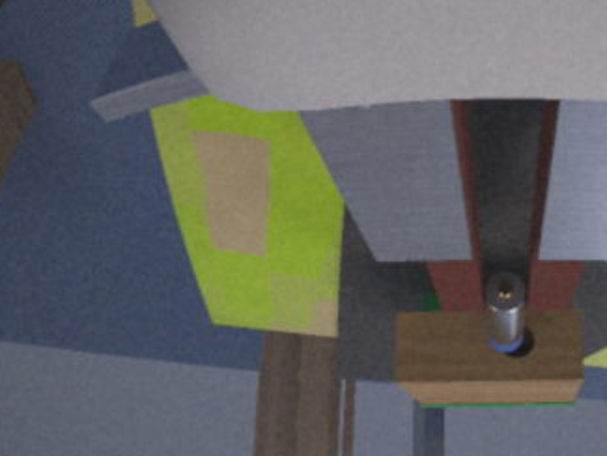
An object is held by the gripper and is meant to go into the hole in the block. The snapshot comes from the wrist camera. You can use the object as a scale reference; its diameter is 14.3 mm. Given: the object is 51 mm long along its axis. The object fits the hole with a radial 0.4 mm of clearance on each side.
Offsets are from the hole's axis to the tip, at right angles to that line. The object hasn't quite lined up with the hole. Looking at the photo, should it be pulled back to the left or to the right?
It should be pulled back to the right.
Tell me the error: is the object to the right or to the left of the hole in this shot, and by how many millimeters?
To the left, 4.4 millimeters
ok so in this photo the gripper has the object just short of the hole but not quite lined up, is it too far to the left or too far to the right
too far to the left
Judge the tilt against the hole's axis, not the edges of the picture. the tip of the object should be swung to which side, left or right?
right
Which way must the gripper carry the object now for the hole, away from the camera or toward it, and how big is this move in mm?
Toward the camera, 2.0 mm.
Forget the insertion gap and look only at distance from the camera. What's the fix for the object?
Move it toward the camera.
